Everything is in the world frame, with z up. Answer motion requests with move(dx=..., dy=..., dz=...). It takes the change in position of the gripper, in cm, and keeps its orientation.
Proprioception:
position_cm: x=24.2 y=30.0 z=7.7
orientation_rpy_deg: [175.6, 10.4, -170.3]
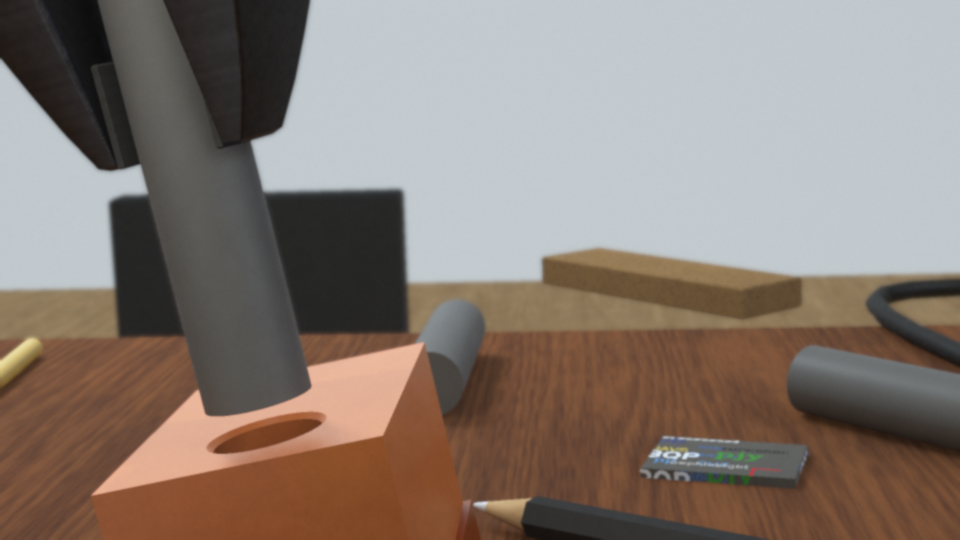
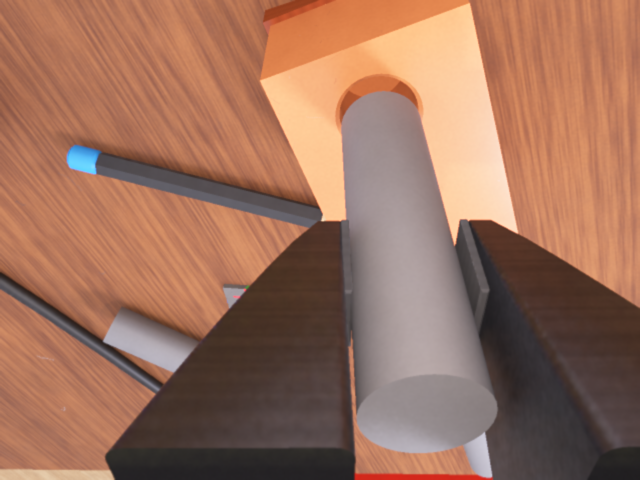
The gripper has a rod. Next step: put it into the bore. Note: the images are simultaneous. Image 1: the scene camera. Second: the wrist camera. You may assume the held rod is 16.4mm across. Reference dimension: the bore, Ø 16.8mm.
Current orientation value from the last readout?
[175.6, 10.4, -170.3]
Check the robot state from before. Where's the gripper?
x=24.2 y=30.0 z=7.7
